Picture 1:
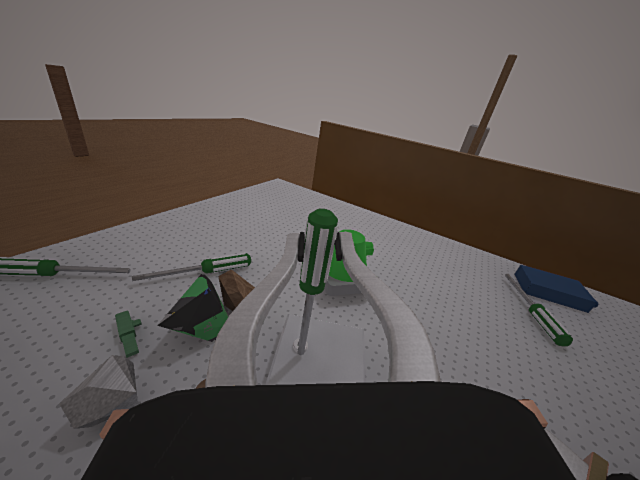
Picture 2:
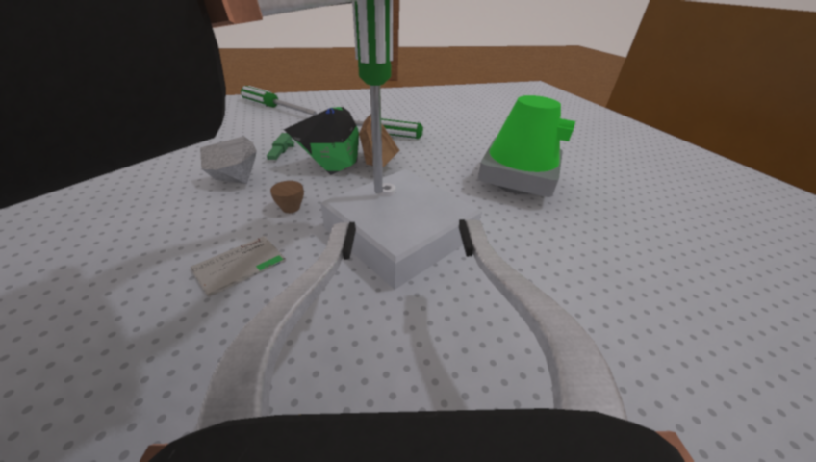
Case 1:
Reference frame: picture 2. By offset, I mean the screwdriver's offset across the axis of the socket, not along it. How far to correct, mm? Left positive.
-4.8 mm

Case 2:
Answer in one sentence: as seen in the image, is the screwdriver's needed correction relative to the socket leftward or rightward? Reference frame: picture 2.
Its needed correction is rightward.

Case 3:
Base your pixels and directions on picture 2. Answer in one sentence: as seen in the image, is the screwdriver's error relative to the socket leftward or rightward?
Its error is leftward.

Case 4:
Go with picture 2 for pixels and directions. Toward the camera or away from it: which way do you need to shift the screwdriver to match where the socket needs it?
Away

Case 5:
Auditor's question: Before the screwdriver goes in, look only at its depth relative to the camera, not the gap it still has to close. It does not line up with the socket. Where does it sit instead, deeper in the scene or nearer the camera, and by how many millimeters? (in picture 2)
Nearer the camera, 5.5 mm

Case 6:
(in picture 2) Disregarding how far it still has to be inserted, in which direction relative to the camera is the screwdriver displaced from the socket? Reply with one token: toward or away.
toward
